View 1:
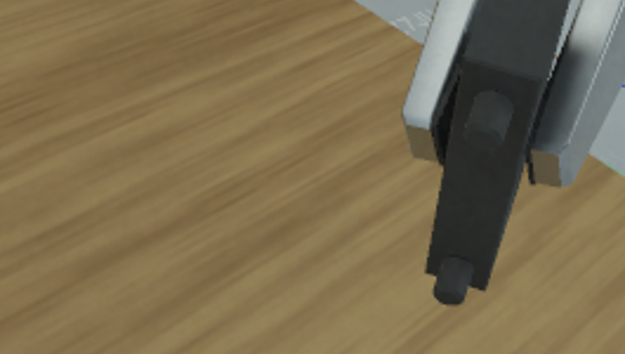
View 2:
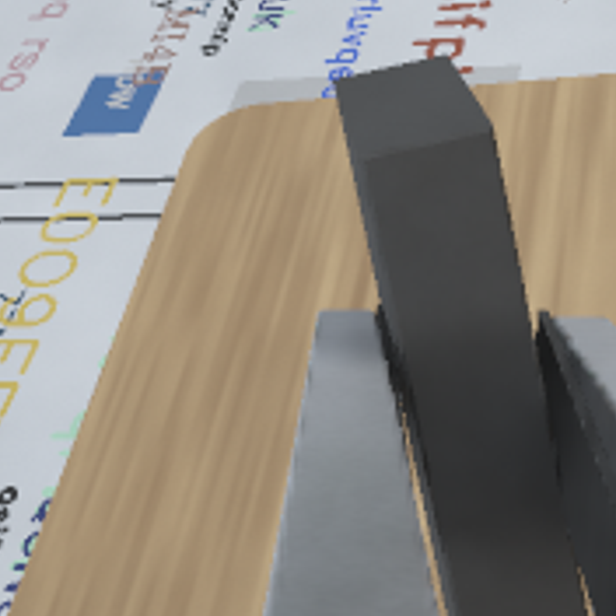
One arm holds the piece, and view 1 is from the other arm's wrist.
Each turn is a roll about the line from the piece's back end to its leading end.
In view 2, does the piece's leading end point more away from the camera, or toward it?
Away

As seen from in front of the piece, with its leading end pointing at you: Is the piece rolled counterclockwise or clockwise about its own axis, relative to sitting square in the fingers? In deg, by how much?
13.9° clockwise

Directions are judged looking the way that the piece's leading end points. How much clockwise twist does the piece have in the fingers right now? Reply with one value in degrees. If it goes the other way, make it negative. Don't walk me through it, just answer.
-13.9

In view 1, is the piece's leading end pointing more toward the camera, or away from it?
Toward
